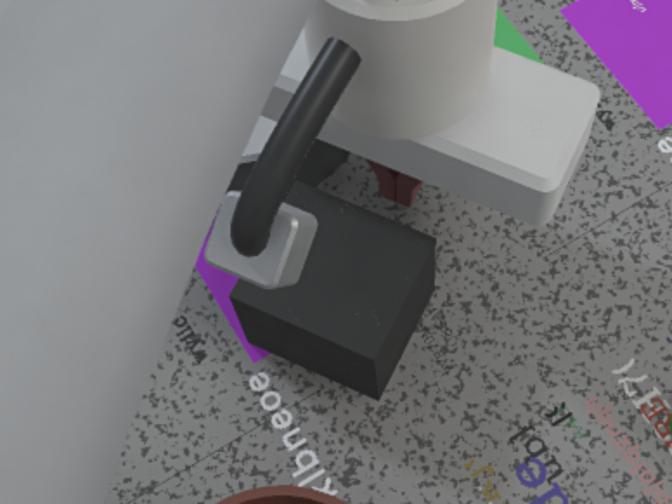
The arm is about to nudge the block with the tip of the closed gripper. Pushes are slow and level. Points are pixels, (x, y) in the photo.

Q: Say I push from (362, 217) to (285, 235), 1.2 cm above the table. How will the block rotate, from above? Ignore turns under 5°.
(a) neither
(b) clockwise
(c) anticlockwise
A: c
